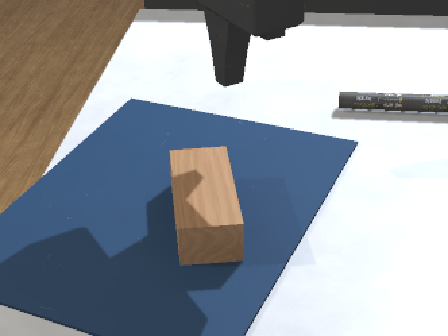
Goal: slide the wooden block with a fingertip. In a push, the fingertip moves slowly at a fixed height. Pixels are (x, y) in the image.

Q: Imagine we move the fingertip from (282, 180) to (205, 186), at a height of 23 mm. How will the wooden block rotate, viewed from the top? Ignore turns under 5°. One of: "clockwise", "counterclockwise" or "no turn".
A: counterclockwise
